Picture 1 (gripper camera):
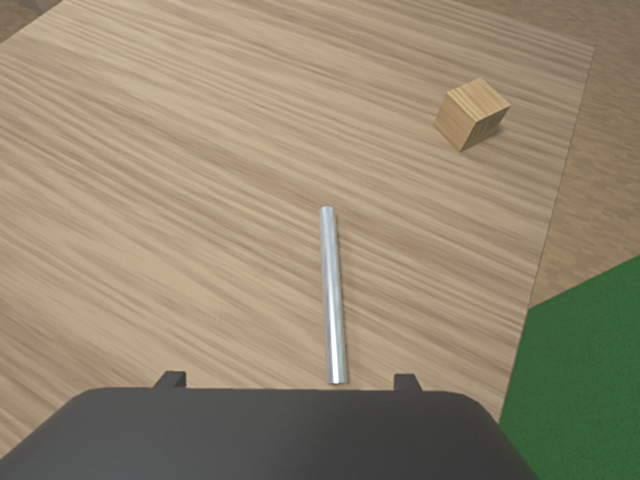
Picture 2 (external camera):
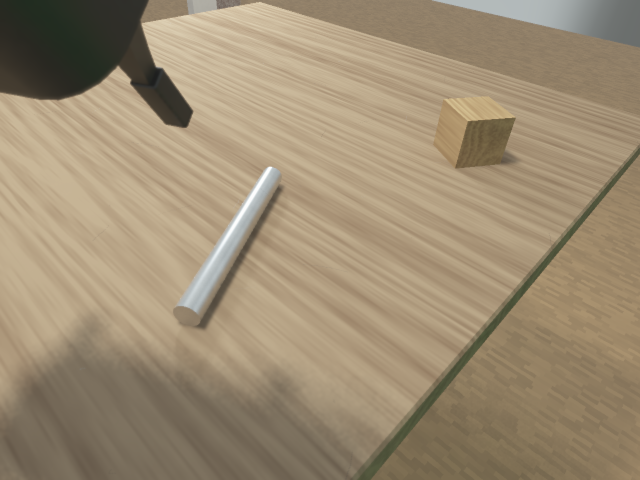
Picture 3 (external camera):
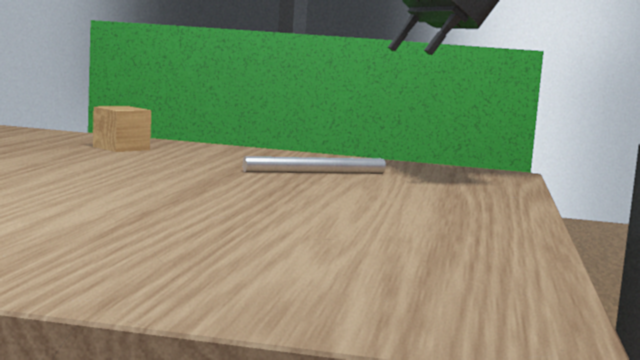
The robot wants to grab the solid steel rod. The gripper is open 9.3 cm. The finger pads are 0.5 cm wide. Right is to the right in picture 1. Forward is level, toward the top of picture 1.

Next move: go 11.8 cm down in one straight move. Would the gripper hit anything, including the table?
No
